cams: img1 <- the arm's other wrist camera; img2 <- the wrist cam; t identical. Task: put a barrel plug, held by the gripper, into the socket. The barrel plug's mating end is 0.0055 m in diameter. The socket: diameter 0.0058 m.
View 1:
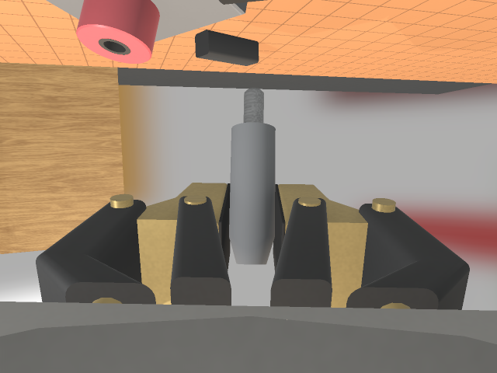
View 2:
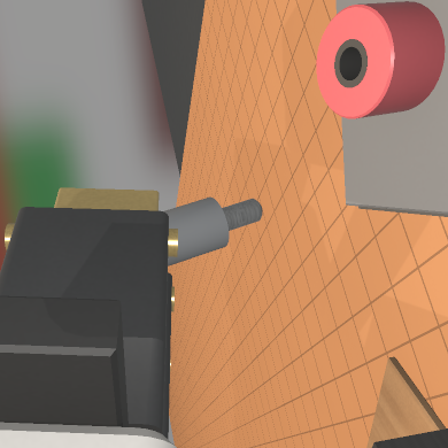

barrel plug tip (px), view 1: (254, 90)
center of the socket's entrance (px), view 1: (114, 46)
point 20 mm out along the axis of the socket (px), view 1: (98, 118)
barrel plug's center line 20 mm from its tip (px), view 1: (253, 161)
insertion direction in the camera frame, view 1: [0.16, -0.98, 0.15]
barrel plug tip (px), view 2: (258, 208)
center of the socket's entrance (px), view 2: (350, 63)
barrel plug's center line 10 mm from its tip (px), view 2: (220, 221)
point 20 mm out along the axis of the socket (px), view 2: (257, 73)
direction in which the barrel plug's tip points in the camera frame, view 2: [0.92, -0.31, 0.25]
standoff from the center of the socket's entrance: 0.4 cm
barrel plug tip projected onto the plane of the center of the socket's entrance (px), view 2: (273, 205)
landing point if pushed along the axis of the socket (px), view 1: (256, 76)
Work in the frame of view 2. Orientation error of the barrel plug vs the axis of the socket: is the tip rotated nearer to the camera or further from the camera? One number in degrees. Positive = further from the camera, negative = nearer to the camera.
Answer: -5.3
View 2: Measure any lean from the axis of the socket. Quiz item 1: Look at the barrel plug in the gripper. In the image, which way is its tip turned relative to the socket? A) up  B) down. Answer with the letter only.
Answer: A
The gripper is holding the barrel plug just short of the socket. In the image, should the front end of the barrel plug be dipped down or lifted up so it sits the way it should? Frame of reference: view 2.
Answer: down
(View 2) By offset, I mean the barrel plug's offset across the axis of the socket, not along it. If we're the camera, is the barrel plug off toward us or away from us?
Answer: away from us
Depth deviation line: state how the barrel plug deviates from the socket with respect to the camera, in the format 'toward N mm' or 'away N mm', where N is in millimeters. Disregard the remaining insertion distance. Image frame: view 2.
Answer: away 29 mm
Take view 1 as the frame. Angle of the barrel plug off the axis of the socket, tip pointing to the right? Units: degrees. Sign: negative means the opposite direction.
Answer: -7.9
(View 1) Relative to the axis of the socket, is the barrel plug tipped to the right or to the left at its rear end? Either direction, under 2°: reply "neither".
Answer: right
